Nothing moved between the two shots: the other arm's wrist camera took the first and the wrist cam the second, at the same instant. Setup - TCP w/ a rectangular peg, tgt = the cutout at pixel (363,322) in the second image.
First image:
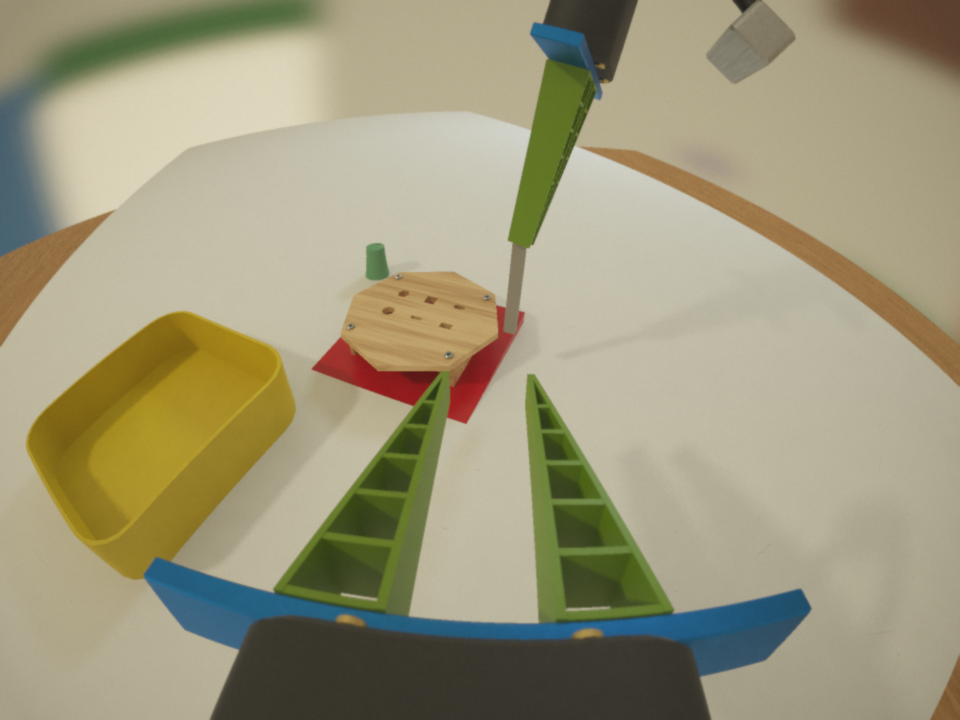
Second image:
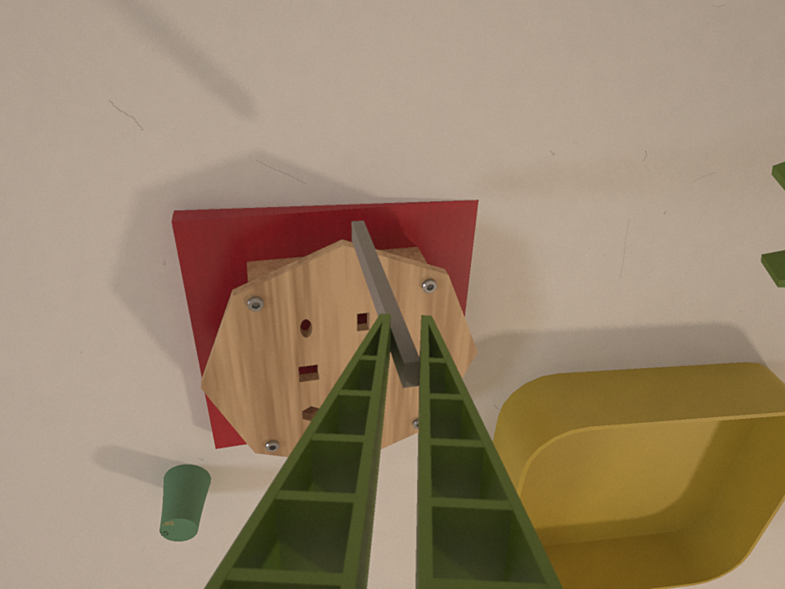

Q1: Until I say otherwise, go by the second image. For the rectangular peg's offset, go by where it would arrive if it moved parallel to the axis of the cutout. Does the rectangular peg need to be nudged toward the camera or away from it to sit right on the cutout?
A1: Away from it

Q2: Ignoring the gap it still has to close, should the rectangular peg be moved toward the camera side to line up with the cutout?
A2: No
